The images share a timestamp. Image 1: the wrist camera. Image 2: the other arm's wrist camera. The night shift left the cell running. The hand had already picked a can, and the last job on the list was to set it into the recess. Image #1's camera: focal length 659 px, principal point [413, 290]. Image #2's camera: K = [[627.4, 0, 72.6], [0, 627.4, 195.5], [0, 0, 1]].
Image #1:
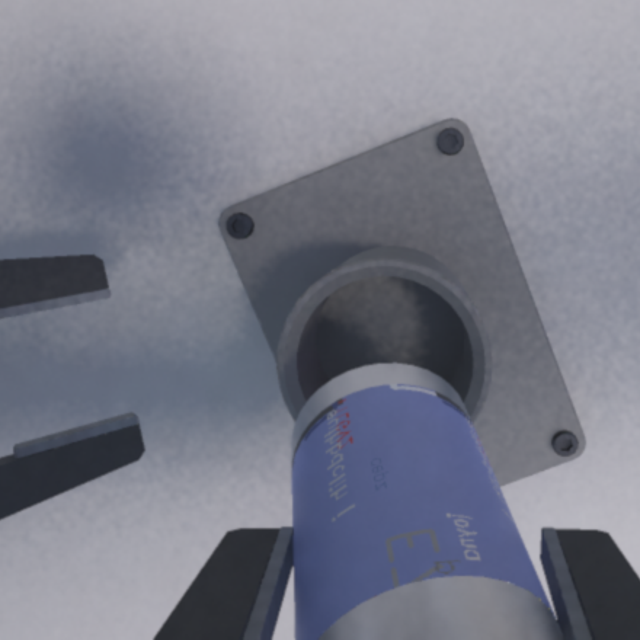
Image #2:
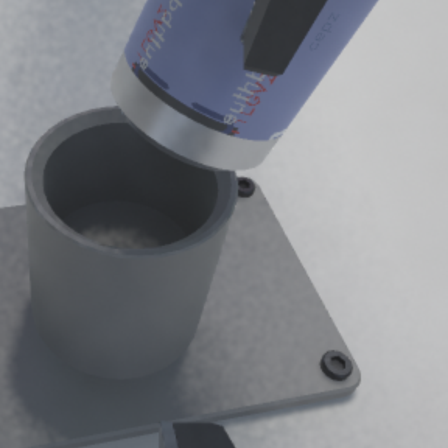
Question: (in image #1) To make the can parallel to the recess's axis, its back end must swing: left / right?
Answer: left
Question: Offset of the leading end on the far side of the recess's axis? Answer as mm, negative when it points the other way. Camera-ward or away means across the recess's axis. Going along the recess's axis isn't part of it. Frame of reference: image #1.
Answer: +7.7
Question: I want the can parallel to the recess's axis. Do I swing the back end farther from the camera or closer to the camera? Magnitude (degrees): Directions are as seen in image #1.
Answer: 16.3° closer
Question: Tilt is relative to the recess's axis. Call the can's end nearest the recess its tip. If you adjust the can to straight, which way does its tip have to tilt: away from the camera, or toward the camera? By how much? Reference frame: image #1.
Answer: Away from the camera, 16.3 degrees
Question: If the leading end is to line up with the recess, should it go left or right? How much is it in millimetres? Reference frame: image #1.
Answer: 1.4 mm left
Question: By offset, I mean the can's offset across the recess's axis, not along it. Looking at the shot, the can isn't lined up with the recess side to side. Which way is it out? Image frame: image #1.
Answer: Right
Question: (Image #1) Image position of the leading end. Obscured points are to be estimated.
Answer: [380, 432]
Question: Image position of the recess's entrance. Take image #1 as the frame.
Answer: [384, 366]
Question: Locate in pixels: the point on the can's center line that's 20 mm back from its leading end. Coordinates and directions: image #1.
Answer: [399, 522]
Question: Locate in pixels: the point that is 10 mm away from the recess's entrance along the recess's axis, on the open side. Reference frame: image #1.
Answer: [381, 380]
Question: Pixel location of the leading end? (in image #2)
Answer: [184, 122]
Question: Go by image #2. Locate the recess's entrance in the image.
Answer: [130, 172]
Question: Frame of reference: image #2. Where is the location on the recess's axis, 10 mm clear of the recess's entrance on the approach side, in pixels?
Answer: [135, 131]
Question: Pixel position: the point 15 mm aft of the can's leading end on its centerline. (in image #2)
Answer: [229, 45]
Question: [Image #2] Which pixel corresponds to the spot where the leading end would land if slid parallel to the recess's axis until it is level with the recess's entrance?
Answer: [173, 178]
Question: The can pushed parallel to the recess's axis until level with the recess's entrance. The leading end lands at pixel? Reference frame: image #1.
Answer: [384, 408]
